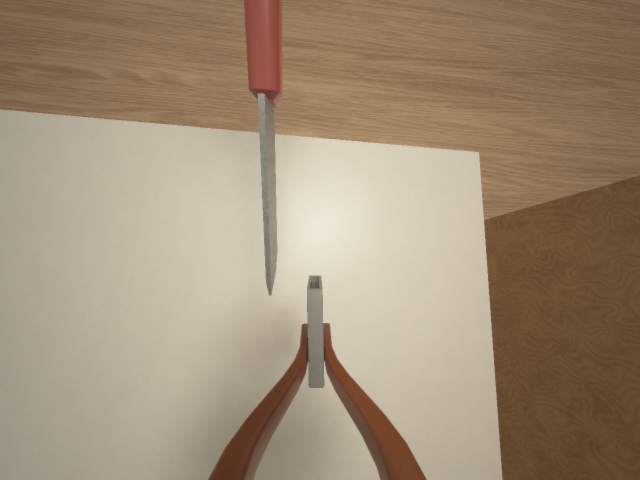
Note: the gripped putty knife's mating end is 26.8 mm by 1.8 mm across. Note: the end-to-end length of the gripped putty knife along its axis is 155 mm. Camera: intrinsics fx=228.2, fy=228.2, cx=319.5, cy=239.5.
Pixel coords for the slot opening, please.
(314, 281)

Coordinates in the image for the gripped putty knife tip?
(272, 281)

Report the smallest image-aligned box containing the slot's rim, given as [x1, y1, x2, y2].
[310, 275, 319, 288]

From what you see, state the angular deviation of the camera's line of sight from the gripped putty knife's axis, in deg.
59°

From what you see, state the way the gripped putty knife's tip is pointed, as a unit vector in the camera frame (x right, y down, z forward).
[-0.05, 0.93, 0.35]

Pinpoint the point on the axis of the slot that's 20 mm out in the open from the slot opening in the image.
(314, 240)

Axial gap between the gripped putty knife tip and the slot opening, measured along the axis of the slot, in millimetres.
3 mm

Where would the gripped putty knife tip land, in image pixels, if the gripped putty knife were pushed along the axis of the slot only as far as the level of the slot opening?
(273, 289)

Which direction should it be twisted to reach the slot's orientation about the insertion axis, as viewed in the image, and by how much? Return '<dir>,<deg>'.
clockwise,4

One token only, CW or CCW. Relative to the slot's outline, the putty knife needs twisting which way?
CW

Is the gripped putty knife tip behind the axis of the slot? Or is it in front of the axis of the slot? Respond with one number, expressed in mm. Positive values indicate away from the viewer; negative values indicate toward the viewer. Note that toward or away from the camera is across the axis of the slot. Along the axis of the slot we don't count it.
-13

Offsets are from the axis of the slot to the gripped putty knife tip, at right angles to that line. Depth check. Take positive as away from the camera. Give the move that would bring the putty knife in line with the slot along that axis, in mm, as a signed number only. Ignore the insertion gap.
+13

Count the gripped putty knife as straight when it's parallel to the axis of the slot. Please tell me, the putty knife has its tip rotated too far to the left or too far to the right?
Too far to the left.

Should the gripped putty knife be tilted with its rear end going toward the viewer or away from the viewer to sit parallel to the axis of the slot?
Away

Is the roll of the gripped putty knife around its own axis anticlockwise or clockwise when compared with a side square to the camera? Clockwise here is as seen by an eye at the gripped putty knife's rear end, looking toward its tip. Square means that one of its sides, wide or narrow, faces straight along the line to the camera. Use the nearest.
Clockwise
